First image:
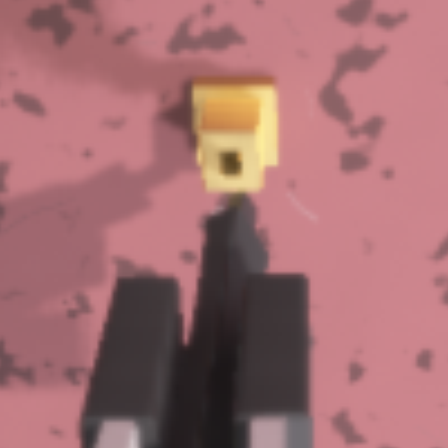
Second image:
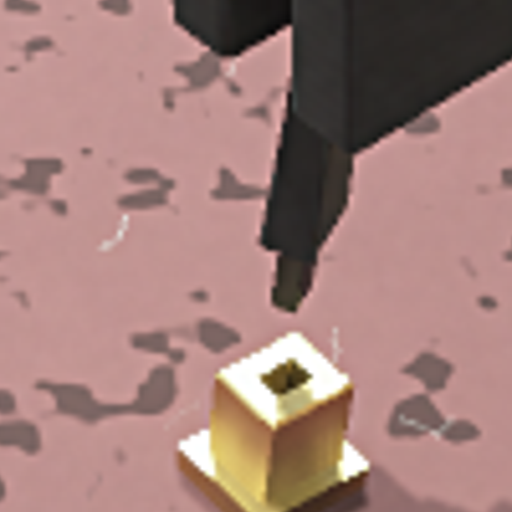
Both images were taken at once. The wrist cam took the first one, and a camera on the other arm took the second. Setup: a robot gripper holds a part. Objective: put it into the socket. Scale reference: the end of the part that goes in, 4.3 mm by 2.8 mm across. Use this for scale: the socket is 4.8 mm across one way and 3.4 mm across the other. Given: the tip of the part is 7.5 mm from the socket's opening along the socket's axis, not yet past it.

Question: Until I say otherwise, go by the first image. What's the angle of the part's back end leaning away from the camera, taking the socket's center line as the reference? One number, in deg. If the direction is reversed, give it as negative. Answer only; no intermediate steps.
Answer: 1

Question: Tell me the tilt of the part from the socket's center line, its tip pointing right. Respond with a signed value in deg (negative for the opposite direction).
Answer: 1

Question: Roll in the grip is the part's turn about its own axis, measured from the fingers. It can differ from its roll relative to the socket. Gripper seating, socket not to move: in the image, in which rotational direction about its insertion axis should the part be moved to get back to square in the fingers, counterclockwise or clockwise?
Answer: Clockwise

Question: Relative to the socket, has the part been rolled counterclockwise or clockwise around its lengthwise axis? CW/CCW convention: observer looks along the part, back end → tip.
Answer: counterclockwise
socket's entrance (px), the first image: (230, 163)
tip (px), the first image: (244, 199)
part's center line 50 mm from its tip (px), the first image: (208, 425)
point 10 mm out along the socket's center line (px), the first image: (224, 197)
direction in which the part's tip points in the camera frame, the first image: [0.04, -0.61, 0.79]
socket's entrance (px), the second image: (285, 377)
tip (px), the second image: (290, 300)
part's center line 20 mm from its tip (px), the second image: (316, 148)
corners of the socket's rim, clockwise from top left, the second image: (255, 377), (292, 357), (315, 377), (277, 397)
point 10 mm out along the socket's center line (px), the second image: (296, 305)
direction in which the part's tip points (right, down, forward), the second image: [0.00, 0.73, 0.68]
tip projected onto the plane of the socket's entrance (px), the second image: (282, 354)
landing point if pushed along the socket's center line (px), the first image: (247, 173)
